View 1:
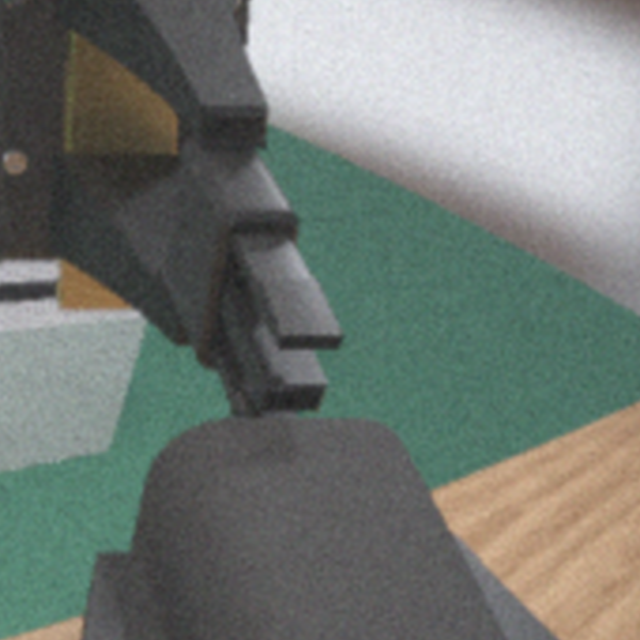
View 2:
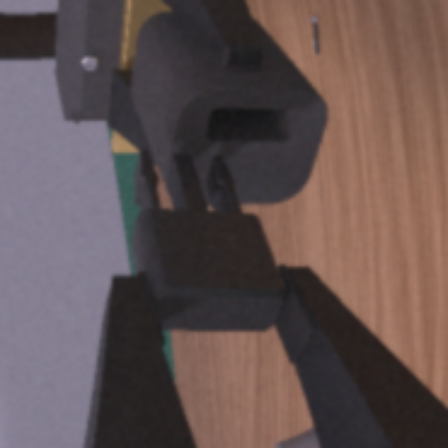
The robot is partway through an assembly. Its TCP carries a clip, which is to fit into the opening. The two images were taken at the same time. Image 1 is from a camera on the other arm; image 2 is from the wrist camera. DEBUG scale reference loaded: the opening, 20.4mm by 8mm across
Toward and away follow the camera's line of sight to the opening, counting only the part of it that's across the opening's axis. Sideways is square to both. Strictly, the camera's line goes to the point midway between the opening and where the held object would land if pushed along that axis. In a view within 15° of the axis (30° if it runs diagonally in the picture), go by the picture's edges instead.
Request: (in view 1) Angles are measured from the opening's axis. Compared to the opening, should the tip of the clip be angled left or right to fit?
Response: Right.
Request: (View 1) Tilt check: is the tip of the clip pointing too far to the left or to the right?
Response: left
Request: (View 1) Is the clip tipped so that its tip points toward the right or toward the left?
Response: Its tip points toward the left.
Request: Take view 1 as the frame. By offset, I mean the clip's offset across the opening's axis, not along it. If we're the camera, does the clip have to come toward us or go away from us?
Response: away from us
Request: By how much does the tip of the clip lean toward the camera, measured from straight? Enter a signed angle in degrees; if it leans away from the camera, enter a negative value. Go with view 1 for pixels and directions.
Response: -3°
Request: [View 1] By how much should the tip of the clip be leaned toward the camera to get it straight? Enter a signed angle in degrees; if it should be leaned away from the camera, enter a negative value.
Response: 3°
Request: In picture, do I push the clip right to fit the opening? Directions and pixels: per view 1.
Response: No
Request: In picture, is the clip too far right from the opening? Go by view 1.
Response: Yes
